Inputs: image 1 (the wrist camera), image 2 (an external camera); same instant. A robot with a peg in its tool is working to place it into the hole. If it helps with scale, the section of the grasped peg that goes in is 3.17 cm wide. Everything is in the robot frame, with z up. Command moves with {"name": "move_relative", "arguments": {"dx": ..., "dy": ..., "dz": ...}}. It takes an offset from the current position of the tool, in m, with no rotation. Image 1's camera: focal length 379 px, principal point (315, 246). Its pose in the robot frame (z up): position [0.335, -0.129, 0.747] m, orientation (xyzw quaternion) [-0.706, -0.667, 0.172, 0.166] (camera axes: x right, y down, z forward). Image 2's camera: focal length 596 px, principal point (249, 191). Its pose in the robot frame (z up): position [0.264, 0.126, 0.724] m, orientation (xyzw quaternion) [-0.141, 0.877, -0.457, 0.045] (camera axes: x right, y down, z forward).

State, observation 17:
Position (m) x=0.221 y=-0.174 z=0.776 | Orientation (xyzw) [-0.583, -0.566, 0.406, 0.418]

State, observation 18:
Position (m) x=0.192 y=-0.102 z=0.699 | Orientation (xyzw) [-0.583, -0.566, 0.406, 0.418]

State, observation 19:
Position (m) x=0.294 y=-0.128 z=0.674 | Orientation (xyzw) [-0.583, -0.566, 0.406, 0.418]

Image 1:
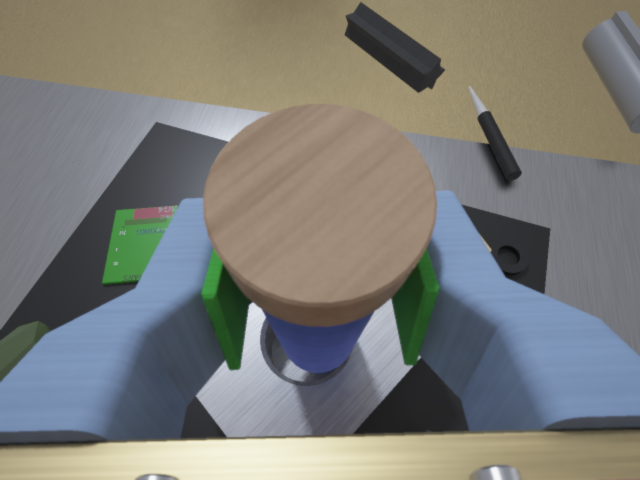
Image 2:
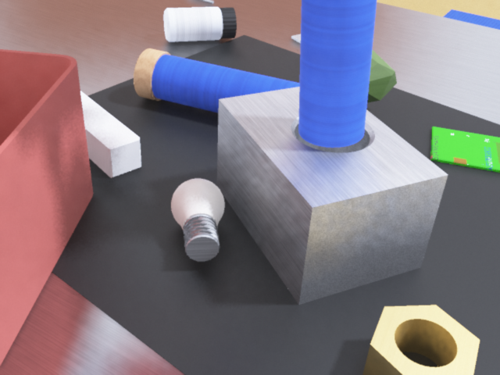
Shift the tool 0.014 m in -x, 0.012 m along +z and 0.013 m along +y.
{"name": "move_relative", "arguments": {"dx": -0.014, "dy": 0.013, "dz": 0.012}}

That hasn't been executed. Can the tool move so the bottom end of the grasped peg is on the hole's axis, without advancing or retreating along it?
{"name": "move_relative", "arguments": {"dx": 0.000, "dy": -0.005, "dz": 0.000}}

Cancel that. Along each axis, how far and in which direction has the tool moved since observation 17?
x=0.073 y=0.046 z=-0.102

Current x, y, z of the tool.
x=0.294 y=-0.128 z=0.674
